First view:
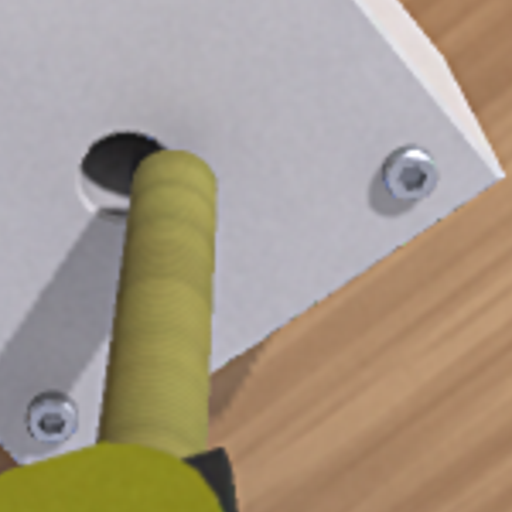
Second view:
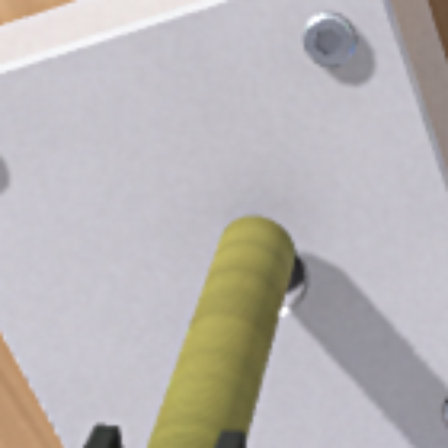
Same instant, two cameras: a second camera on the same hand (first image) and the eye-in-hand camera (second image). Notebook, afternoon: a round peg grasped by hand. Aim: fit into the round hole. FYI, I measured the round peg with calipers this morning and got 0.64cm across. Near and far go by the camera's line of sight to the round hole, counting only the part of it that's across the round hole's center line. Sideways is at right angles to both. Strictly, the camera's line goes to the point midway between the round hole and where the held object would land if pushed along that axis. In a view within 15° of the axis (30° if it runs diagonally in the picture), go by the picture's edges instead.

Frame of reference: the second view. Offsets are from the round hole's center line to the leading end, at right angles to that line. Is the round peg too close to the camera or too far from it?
Too close

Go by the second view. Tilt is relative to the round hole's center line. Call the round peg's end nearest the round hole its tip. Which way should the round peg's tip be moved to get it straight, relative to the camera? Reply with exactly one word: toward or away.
away

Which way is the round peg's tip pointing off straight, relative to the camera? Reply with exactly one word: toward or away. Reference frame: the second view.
toward

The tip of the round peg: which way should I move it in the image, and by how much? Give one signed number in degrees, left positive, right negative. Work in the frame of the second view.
-3°

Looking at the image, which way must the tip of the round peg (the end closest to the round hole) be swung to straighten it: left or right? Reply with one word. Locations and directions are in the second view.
right

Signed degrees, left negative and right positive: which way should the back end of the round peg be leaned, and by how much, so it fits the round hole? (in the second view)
-3°
